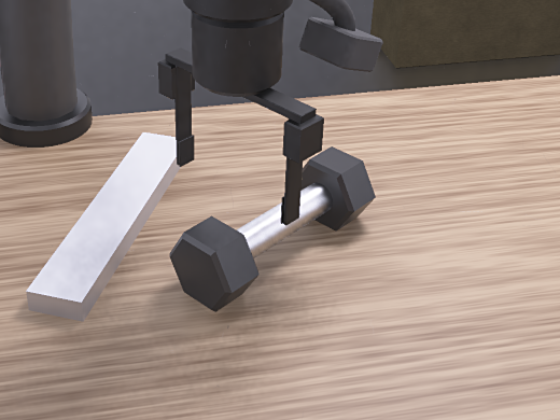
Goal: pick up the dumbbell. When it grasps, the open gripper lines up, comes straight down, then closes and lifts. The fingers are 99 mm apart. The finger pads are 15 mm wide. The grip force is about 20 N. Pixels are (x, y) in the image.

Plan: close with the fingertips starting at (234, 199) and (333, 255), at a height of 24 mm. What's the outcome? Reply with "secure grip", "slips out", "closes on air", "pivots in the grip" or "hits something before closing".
secure grip
